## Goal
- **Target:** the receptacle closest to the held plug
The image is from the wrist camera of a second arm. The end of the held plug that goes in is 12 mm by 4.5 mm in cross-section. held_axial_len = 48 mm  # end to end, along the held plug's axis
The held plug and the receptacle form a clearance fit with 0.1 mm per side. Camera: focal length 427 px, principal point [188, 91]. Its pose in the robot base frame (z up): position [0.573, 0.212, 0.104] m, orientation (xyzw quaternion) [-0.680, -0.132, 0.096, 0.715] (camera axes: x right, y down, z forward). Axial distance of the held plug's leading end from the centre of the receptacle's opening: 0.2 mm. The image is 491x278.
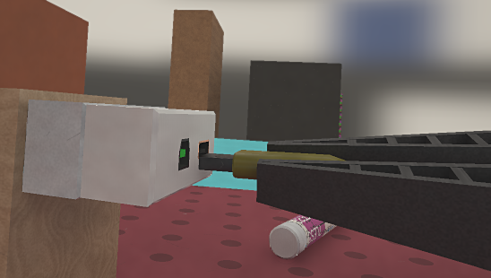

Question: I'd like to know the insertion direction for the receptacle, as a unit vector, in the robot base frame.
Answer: [-1.00, 0.00, 0.00]
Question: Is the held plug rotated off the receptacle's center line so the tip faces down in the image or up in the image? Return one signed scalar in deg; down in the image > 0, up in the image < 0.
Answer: +2
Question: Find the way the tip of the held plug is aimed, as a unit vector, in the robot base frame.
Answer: [-1.00, 0.00, -0.03]
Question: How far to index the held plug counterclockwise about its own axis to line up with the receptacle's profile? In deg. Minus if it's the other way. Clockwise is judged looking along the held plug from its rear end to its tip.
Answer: -1
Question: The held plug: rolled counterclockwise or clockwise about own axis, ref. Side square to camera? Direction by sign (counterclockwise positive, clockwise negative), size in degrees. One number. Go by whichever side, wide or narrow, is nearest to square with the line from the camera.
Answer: +8
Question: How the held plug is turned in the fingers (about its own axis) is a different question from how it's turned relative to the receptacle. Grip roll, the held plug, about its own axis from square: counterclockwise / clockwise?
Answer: Clockwise
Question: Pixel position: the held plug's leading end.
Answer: [203, 161]
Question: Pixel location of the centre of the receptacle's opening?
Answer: [203, 148]
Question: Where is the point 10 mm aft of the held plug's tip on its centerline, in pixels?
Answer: [231, 162]
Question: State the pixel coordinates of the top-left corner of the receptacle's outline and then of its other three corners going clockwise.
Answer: [199, 143], [208, 141], [208, 154], [198, 157]
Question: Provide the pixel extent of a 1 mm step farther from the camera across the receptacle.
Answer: 0.8
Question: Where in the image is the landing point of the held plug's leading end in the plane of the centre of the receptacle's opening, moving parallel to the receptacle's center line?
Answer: [202, 161]
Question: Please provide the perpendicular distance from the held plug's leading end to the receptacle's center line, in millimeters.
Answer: 4
